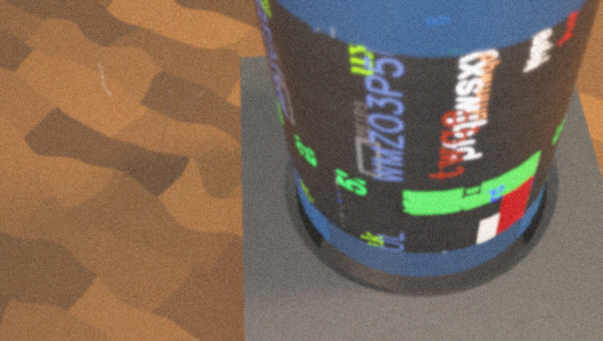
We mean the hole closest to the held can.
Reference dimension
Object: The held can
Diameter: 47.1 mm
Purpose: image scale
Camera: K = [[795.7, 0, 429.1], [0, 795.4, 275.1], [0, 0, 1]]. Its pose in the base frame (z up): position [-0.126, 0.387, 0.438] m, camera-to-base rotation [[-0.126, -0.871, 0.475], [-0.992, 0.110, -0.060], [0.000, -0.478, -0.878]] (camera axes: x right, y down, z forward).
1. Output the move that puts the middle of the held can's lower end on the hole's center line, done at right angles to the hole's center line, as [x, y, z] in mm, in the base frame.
[1.5, -0.3, 0.0]
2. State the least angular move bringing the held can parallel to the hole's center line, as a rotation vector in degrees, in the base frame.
[-1, 3, 0]
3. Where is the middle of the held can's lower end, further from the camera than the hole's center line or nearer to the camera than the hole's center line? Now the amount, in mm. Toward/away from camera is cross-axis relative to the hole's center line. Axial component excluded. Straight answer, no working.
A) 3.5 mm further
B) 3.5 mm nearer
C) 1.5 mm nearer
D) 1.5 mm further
C
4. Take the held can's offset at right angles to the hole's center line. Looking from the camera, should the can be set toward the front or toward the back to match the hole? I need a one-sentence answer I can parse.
It should be set toward the back.
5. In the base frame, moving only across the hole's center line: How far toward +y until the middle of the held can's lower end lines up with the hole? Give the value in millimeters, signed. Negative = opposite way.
-0.3
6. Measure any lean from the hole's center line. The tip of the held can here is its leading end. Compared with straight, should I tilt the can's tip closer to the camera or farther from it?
Closer to the camera.
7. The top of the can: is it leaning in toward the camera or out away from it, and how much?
In toward the camera, 3 degrees
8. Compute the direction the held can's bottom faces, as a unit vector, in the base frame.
[0.06, 0.02, -1.00]
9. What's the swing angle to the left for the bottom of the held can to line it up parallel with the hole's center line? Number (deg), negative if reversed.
-1
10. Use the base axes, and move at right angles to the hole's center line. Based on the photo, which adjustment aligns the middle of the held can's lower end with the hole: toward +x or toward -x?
+x
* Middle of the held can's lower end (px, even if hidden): (420, 169)
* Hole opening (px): (421, 175)
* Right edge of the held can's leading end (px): (532, 169)
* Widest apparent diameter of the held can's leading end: 225 px
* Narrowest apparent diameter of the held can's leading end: 190 px
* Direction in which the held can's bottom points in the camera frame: [-0.03, 0.43, 0.90]
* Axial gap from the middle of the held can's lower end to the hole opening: 3.8 mm
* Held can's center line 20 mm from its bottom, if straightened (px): (419, 99)
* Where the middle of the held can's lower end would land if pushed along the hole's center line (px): (421, 181)
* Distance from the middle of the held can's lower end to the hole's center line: 1.5 mm
